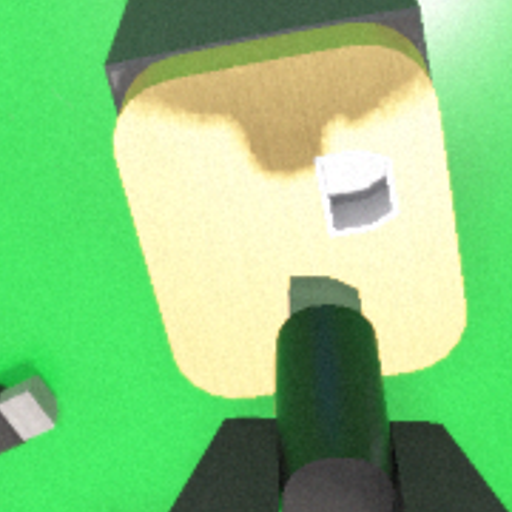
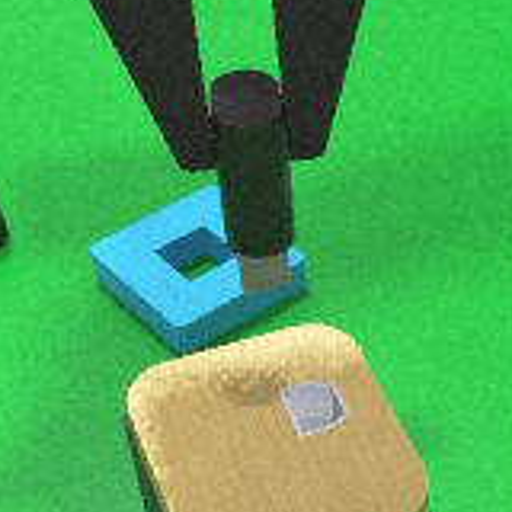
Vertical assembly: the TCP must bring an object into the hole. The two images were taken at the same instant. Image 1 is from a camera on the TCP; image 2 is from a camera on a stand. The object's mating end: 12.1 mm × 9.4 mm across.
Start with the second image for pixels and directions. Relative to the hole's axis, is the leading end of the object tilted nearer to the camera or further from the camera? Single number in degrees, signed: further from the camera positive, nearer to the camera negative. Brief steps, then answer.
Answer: If it were straight, the object would be seen about 50° from end-on
It's seen about 48° from end-on
Its back end leans 50 - 48 = 2° nearer to the camera, so its leading end points further from the camera
So: 2
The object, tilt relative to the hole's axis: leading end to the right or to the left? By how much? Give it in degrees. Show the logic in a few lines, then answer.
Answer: Leading end at [263, 269]
30 mm back along its center line: [249, 136]
If it were straight, that would be at [247, 132]
The difference has a component of 2.2 px to the right
At about 5.82 px/mm, that's 2.2 / 5.82 = 0.4 mm
Its back end leans asin(0.4 / 30) = 1° that way, so its leading end points to the left
So: Left, 1°
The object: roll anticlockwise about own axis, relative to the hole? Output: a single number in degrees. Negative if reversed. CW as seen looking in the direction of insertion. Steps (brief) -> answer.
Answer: Across its leading end, its midline runs from [239, 272] to [288, 267]
Matched to the hole, that would run from [240, 275] to [287, 263]
So it's rolled about 13° clockwise
So: -13
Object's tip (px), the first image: [322, 313]
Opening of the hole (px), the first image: [358, 191]
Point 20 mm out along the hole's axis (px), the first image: [367, 252]
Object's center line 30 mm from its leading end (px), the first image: [333, 463]
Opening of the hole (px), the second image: [315, 406]
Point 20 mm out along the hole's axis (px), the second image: [308, 334]
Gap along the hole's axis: 37.3 mm
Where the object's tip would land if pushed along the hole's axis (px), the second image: [281, 410]
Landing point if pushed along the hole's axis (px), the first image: [313, 190]
